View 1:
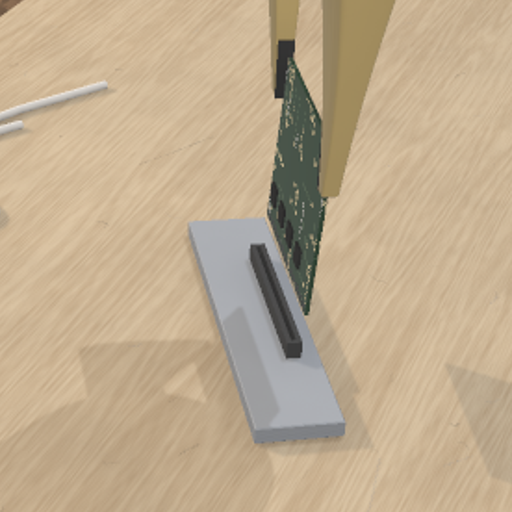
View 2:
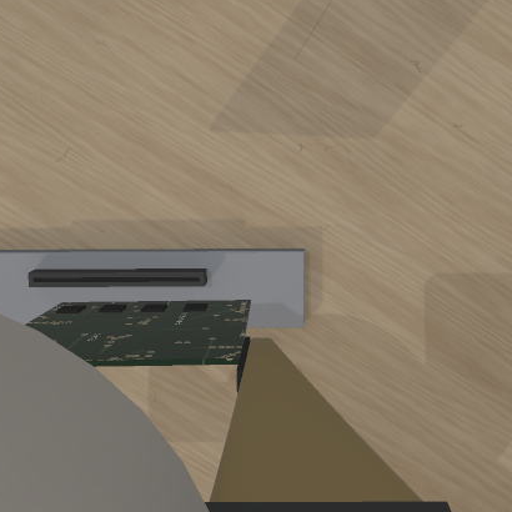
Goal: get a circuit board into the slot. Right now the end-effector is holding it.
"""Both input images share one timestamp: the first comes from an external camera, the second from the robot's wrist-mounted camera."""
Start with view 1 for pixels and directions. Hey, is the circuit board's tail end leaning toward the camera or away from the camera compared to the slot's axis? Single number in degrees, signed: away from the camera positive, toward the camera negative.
-1.2
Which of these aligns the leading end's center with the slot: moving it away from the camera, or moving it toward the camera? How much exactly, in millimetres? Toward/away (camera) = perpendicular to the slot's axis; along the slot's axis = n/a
Away, 23.0 mm
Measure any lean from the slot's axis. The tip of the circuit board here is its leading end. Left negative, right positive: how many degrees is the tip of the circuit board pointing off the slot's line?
-3.7°
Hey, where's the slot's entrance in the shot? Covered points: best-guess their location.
(275, 291)
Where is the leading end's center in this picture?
(286, 263)
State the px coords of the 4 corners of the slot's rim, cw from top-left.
(256, 247), (261, 247), (295, 338), (290, 338)
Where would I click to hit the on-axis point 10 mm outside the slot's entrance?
(276, 269)
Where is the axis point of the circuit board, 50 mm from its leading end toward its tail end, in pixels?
(304, 147)
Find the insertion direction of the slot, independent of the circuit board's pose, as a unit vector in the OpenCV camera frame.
[-0.08, 0.83, 0.55]
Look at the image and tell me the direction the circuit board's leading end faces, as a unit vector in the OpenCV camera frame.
[-0.14, 0.82, 0.56]
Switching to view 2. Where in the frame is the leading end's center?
(157, 303)
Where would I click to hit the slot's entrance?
(116, 279)
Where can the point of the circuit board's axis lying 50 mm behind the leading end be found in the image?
(121, 342)
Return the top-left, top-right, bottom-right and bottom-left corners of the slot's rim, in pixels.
(35, 277), (197, 277), (197, 281), (35, 282)
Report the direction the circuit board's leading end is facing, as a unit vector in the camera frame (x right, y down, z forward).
[-0.03, -0.08, 1.00]
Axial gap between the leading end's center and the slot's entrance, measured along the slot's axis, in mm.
27.8 mm
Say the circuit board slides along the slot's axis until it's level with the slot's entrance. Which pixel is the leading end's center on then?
(172, 284)
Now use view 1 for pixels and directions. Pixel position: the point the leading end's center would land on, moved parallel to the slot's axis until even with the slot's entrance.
(282, 324)
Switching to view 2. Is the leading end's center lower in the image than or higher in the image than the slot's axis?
Lower
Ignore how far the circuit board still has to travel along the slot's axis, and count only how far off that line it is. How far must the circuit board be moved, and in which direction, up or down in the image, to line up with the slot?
2.0 mm up
